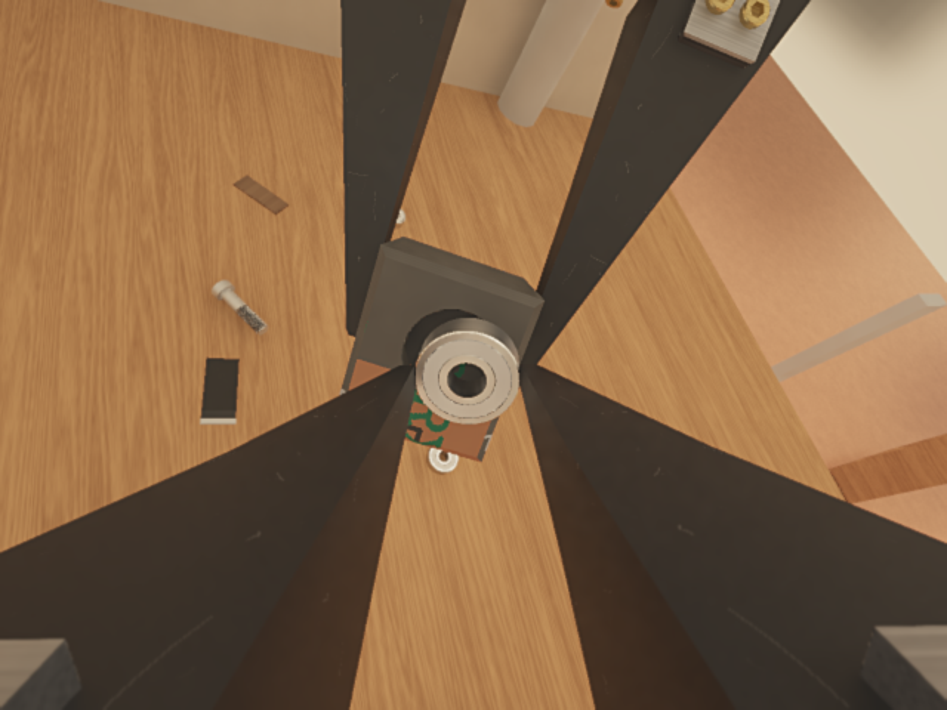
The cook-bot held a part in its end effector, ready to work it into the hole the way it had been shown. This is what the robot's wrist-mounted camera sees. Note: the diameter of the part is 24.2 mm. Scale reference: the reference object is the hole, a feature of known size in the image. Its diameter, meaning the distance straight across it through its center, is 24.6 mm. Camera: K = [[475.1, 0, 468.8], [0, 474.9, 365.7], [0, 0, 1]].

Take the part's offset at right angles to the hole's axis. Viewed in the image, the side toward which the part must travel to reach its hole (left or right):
Left
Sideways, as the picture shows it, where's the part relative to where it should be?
Too far right
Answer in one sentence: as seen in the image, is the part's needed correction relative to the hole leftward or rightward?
Its needed correction is leftward.
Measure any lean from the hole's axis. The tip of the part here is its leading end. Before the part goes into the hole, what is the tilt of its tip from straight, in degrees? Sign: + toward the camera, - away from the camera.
+9°
